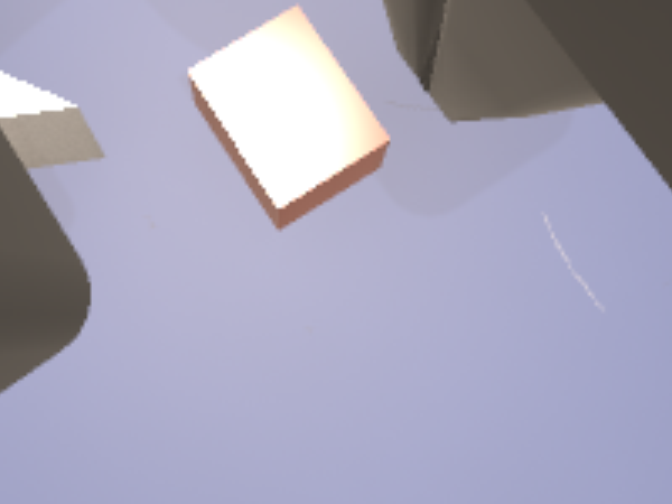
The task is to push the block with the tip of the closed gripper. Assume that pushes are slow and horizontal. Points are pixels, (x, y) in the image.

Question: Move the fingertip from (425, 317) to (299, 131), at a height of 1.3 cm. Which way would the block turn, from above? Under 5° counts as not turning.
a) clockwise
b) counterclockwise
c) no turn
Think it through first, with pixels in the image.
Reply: In the image, it goes mostly up.
The center of mass is at (287, 120). Projected to the push's height, it's at (287, 112).
The push's line passes through the center of mass.
Pushing up, through the center of mass, slides it with almost no turn.
Answer: c
